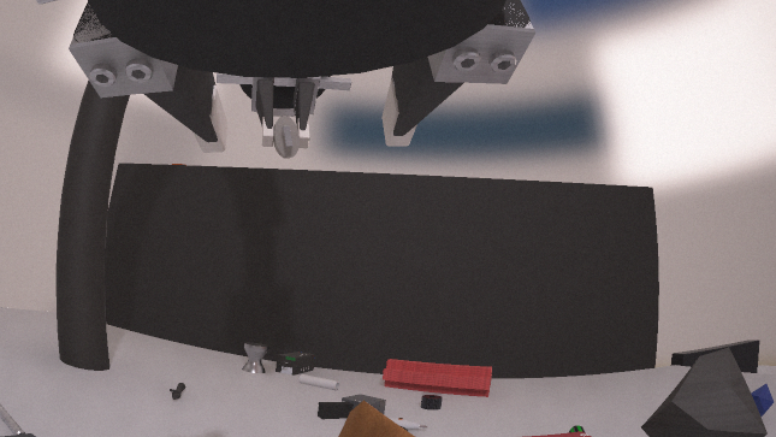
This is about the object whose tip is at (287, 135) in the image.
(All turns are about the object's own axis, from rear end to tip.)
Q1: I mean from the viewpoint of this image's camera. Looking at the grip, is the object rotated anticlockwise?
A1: yes

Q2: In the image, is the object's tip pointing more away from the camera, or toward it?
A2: toward
